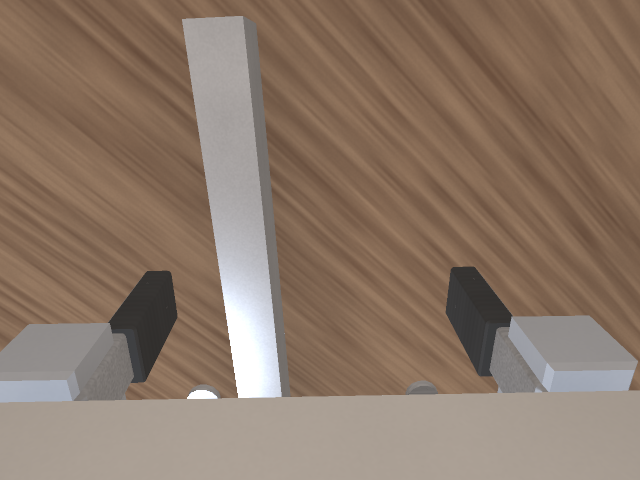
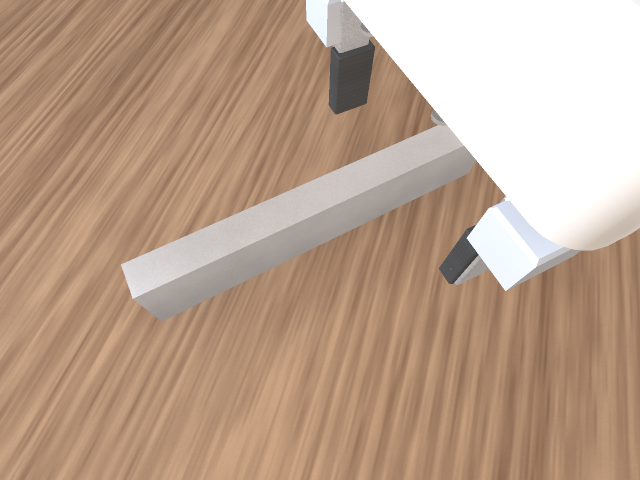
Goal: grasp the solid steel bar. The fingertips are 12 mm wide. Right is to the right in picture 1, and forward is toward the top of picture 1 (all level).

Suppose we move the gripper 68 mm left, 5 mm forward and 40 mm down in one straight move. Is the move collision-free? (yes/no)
no

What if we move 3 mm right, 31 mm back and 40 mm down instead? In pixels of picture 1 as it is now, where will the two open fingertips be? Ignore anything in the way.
(221, 314) and (415, 311)
